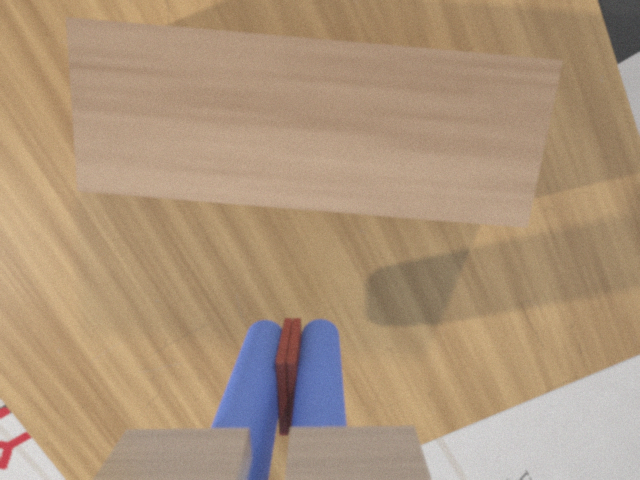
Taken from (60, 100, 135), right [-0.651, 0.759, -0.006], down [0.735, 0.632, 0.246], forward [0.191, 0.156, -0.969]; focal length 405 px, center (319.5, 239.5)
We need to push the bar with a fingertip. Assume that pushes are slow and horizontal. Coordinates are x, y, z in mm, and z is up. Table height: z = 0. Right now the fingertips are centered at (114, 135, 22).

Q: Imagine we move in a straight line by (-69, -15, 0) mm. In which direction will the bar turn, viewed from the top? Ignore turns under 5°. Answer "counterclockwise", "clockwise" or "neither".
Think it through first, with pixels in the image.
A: The push goes from (294, 349) to (414, 144).
In the image, it goes mostly up.
The center of mass is at (311, 129).
The push's line passes right of the center of mass.
Pushing up, right of the center of mass, turns it counterclockwise.
Answer: counterclockwise

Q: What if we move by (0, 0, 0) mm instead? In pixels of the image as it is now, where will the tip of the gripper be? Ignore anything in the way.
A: (293, 350)
